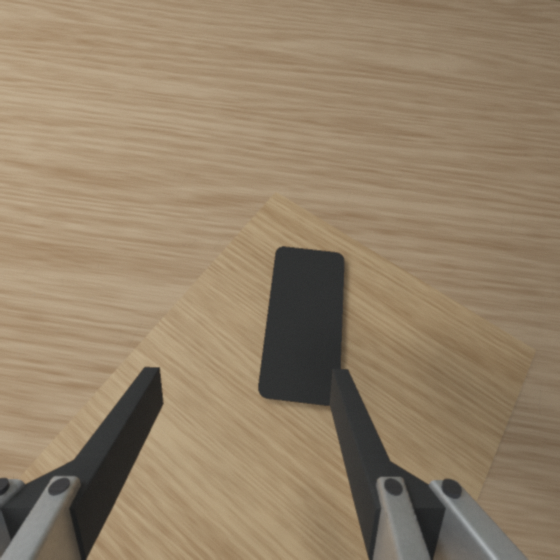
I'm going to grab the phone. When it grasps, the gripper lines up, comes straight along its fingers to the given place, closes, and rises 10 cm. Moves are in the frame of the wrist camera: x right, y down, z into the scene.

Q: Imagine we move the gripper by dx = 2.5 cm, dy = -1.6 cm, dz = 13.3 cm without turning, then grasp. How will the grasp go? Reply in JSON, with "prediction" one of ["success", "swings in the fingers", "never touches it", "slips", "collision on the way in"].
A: {"prediction": "collision on the way in"}

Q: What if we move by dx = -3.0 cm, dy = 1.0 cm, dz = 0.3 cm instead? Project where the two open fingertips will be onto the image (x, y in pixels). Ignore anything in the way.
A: (96, 405) and (262, 406)

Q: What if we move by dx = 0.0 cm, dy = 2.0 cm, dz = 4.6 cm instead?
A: (191, 393) and (318, 394)
